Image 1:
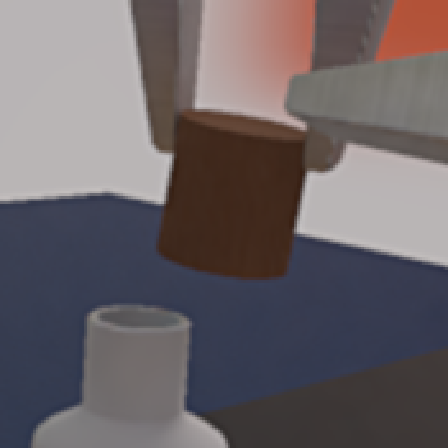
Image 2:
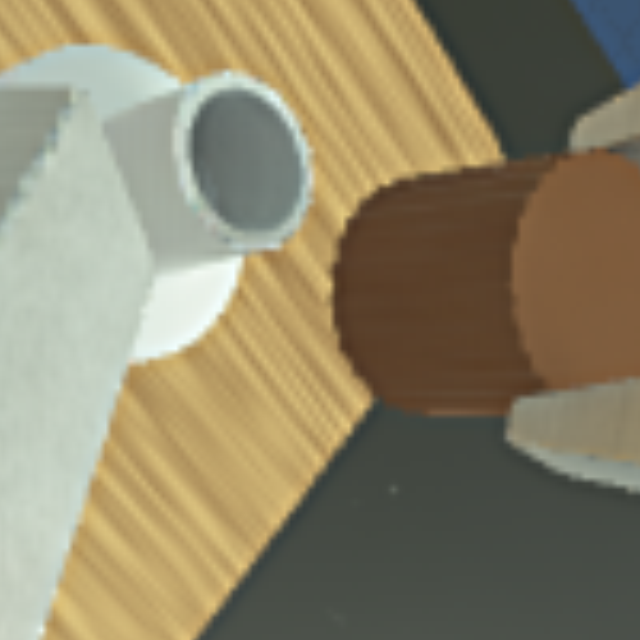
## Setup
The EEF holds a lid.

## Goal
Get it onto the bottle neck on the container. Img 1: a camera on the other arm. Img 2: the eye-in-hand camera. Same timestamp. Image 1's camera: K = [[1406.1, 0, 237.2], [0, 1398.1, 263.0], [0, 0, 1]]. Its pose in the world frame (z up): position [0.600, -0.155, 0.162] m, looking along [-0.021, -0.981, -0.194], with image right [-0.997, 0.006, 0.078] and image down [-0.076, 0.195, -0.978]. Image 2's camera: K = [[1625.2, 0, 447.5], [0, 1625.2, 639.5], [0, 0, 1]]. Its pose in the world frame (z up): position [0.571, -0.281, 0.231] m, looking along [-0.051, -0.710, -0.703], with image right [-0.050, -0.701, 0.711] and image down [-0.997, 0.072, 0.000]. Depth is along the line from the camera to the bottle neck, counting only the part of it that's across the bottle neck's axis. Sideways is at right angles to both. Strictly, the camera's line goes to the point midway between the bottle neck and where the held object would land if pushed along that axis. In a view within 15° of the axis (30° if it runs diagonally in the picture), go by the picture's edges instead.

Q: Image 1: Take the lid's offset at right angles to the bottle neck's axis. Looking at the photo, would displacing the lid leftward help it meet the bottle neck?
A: Yes
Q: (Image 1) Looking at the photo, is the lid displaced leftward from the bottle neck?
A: No
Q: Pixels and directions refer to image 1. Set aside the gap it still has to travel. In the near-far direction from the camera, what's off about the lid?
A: It's too far from the camera.
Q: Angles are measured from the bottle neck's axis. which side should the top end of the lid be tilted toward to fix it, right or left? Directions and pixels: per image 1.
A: left
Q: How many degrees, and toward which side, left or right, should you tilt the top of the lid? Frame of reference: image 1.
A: 6 degrees, left
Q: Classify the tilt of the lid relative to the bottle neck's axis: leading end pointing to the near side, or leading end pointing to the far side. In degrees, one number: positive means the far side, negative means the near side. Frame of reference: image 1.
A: 3
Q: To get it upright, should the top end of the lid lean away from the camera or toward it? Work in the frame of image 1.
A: away
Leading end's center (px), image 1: [222, 260]
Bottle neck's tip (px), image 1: [139, 318]
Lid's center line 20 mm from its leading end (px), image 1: [242, 149]
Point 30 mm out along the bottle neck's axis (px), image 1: [151, 139]
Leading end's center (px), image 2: [420, 297]
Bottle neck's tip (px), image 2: [247, 161]
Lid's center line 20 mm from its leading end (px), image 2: [566, 286]
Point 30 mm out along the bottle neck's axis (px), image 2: [471, 87]
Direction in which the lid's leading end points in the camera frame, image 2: [-0.68, -0.10, 0.73]
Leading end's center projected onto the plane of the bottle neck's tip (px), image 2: [366, 308]
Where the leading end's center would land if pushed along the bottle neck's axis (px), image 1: [218, 304]
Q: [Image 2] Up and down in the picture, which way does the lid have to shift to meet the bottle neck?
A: Up
